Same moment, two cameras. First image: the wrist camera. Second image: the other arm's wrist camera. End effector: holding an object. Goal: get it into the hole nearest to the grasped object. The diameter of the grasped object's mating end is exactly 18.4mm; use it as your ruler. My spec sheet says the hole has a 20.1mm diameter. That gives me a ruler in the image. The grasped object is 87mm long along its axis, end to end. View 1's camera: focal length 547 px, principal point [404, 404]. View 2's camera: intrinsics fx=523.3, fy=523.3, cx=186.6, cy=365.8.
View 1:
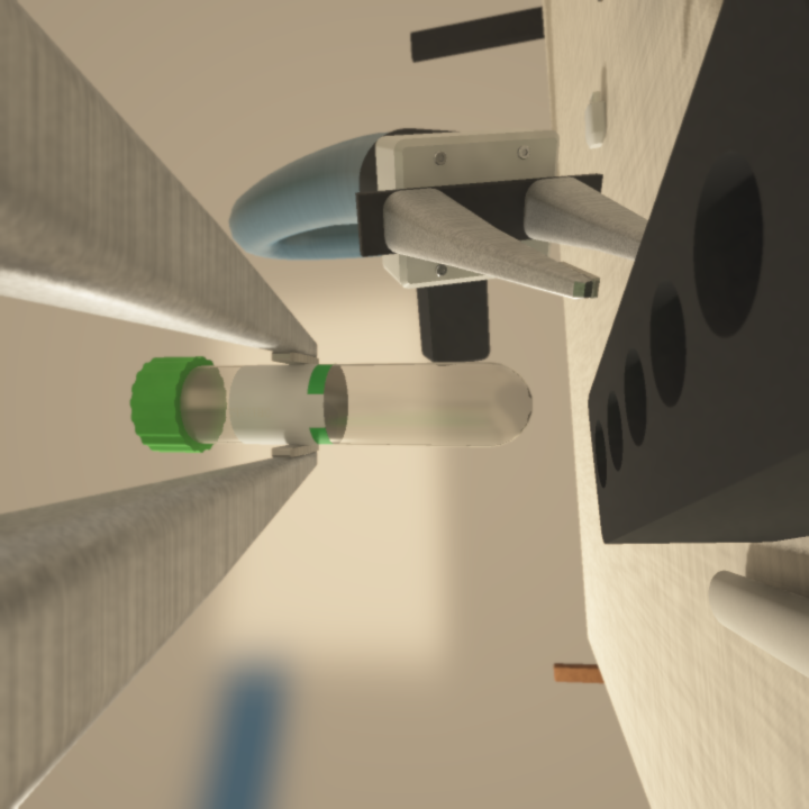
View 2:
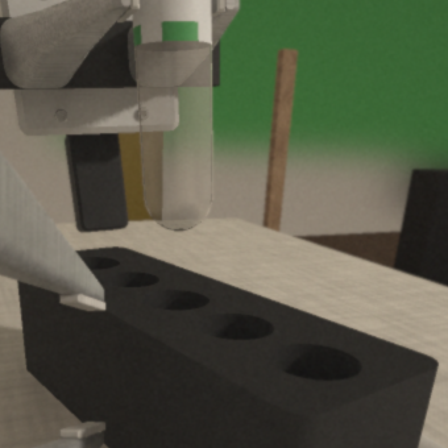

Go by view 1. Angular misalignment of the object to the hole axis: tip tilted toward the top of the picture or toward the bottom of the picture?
down
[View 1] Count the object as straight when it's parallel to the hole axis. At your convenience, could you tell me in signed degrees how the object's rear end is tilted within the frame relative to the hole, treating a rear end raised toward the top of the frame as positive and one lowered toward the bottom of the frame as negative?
+4°
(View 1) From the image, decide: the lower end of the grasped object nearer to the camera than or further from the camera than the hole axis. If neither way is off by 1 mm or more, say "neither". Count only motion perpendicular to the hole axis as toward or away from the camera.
further
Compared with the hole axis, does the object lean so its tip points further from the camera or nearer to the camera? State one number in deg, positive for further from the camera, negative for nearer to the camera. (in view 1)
0
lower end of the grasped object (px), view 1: [531, 404]
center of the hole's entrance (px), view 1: [634, 396]
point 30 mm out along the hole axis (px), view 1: [484, 406]
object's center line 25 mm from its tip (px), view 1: [415, 404]
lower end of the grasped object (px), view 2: [179, 230]
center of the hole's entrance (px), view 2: [175, 299]
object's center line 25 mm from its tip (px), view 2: [176, 129]
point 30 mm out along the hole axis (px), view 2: [177, 191]
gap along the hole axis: 20.2 mm
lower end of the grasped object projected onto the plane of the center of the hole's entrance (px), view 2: [178, 301]
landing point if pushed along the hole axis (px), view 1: [632, 398]
